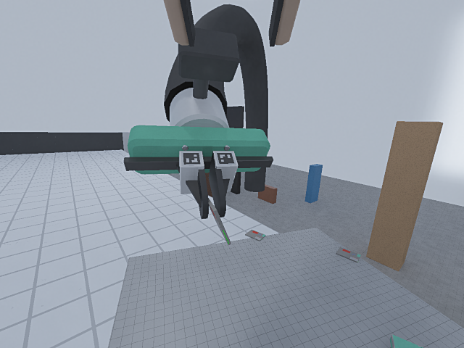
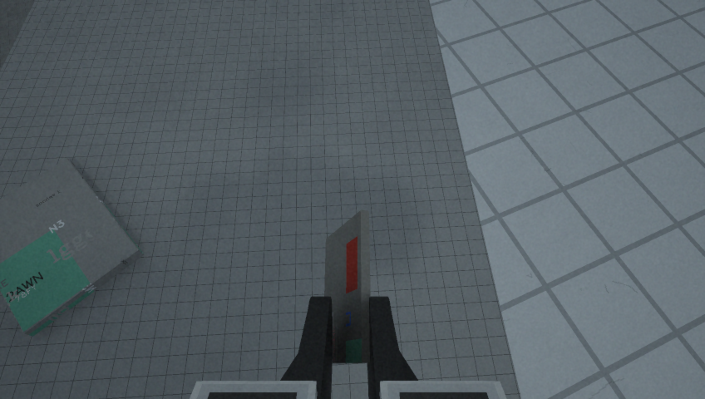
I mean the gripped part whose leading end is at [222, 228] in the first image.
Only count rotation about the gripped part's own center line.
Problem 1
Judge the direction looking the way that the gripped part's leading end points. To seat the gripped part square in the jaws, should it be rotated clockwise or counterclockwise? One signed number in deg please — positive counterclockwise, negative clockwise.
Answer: 22

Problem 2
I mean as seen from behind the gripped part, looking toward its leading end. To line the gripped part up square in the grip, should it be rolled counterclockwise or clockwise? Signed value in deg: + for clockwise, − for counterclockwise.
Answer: -22

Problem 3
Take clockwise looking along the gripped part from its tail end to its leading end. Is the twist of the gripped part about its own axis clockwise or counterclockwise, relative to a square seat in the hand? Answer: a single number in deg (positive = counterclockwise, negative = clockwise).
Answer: -22

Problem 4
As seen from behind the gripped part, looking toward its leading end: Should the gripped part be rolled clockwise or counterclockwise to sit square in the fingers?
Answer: Counterclockwise
